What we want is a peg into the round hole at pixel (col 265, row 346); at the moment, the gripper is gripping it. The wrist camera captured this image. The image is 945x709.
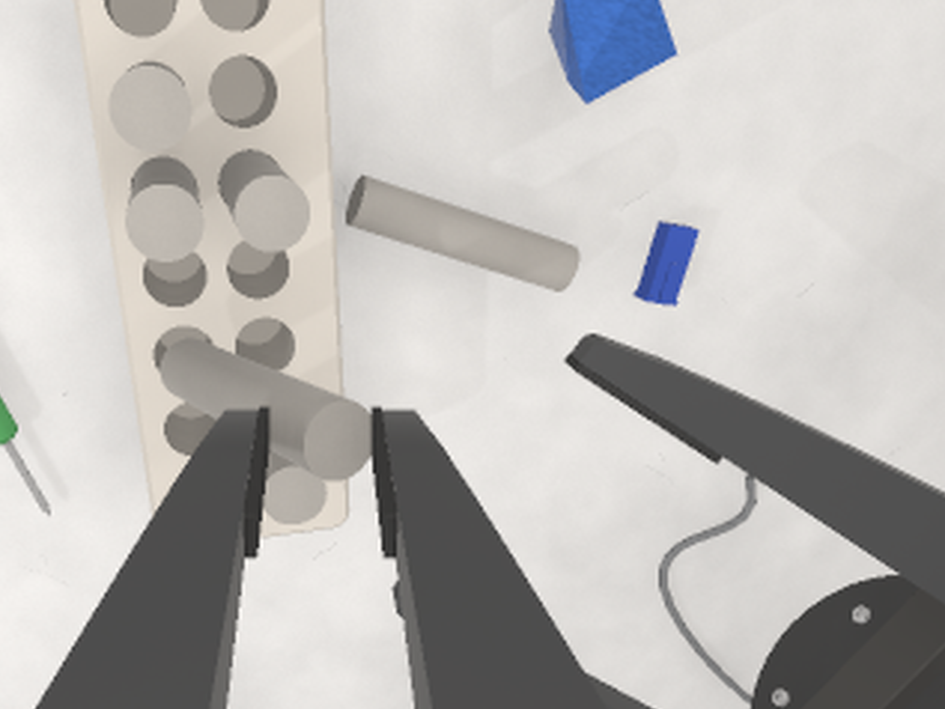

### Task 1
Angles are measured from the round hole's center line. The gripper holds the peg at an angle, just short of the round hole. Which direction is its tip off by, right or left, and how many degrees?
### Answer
Left, 22 degrees
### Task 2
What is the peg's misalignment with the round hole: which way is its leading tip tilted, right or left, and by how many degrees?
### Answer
Left, 22 degrees
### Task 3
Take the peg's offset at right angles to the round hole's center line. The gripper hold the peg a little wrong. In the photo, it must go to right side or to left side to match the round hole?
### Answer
Right side
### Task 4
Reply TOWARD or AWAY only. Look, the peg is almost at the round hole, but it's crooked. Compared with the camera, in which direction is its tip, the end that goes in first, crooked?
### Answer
AWAY
